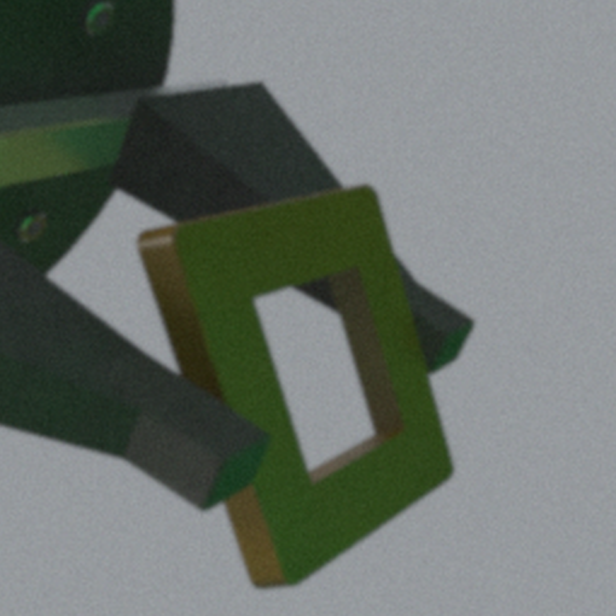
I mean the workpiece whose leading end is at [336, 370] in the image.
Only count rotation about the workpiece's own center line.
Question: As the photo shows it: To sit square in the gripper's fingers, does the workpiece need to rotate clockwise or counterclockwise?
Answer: counterclockwise
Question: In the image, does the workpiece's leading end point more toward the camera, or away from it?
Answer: toward
